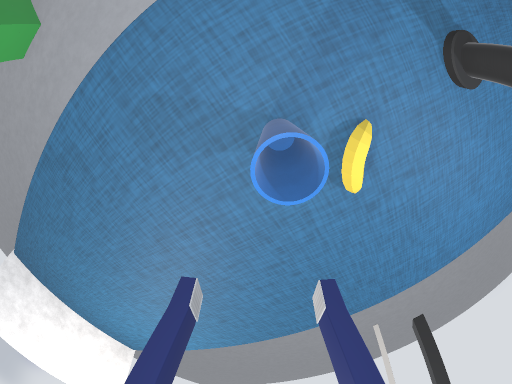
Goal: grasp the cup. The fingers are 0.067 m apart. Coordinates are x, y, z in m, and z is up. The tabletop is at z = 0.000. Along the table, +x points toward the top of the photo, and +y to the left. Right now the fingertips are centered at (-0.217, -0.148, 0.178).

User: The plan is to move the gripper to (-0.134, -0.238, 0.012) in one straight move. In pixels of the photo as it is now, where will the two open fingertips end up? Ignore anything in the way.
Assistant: (311, 102) and (366, 108)

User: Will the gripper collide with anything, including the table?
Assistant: Yes
